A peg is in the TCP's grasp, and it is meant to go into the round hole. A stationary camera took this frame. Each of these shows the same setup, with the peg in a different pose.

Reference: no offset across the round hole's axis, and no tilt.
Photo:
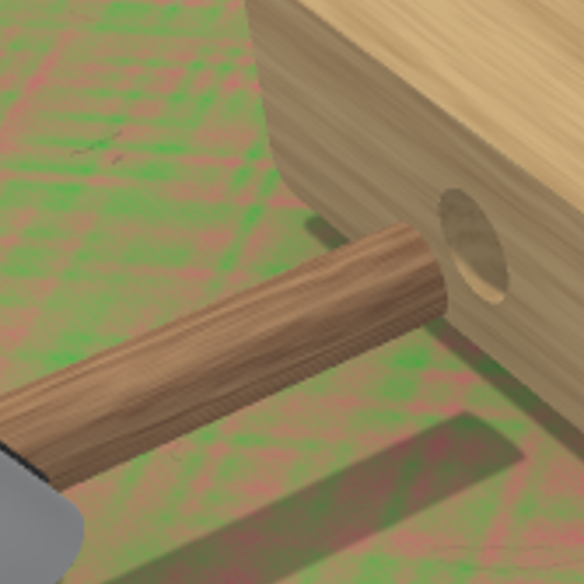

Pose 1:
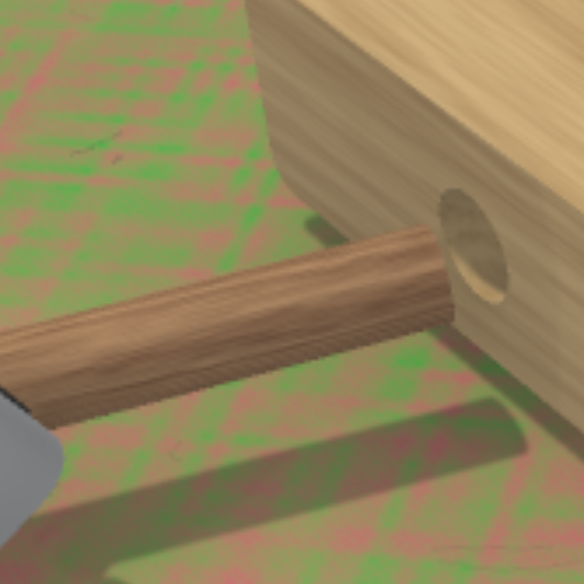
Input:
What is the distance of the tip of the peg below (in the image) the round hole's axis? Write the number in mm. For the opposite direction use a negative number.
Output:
1
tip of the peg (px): [438, 273]
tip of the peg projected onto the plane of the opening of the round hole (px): [474, 257]
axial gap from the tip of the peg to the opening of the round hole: 6 mm

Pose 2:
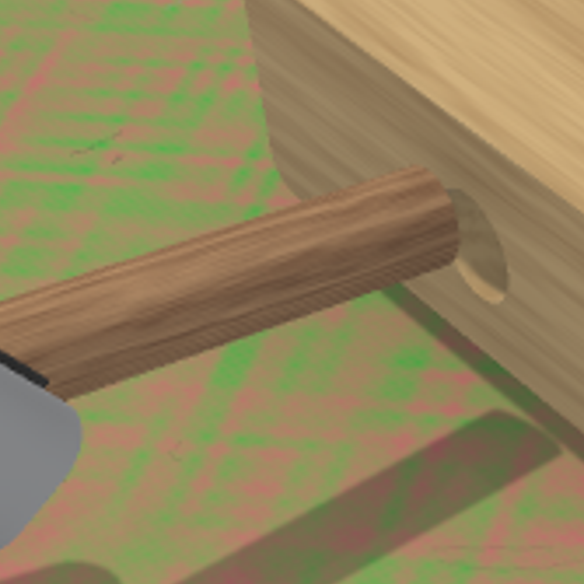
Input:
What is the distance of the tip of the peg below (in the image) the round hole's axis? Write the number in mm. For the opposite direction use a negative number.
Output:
-6
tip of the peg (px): [429, 216]
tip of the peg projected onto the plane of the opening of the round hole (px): [467, 199]
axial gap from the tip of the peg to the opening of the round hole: 6 mm

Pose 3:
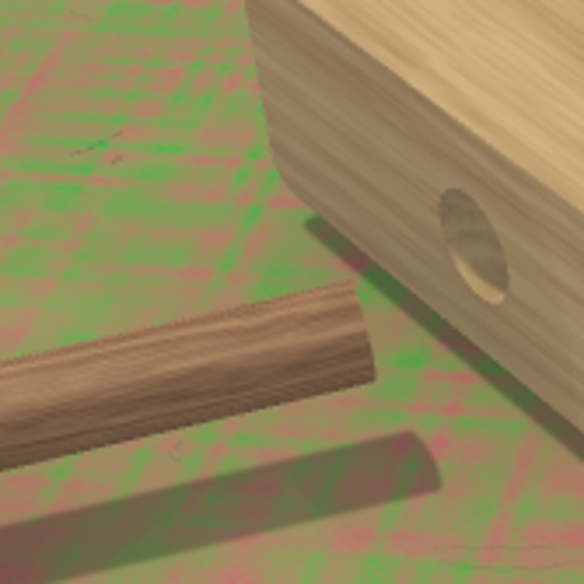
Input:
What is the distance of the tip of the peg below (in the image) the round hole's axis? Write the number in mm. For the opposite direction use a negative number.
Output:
4
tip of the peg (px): [362, 331]
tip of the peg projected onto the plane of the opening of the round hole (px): [477, 278]
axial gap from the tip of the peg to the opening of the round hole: 19 mm
